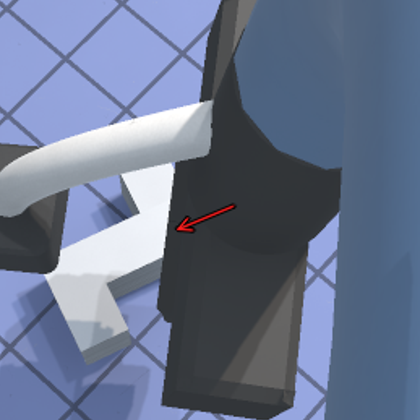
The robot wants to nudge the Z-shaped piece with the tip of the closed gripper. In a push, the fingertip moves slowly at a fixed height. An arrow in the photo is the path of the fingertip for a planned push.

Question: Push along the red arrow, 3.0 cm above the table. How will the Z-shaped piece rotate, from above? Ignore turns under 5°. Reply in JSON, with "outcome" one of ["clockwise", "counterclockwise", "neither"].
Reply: {"outcome": "neither"}
